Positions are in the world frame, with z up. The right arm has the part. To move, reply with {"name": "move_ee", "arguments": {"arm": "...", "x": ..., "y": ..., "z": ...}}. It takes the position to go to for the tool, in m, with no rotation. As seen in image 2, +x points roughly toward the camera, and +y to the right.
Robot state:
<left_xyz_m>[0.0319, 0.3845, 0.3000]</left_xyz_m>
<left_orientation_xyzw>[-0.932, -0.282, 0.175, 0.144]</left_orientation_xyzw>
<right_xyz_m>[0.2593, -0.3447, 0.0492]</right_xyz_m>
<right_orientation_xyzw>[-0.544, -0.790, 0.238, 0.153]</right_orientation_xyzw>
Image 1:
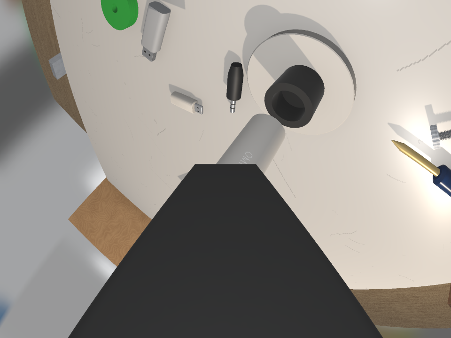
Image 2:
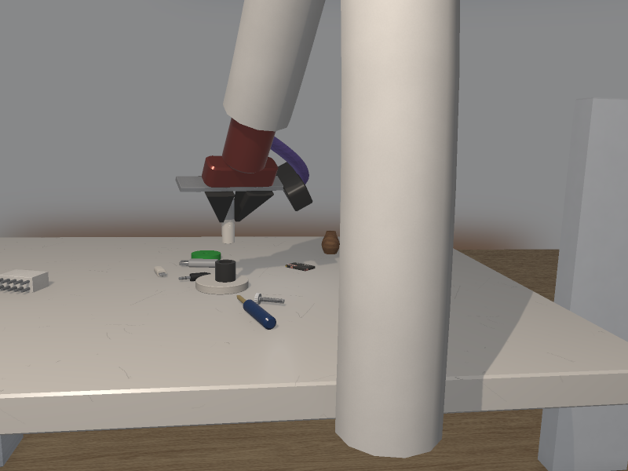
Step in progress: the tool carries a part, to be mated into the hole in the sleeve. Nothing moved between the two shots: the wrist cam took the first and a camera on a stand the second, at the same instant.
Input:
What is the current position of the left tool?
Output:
[0.0319, 0.3845, 0.3000]
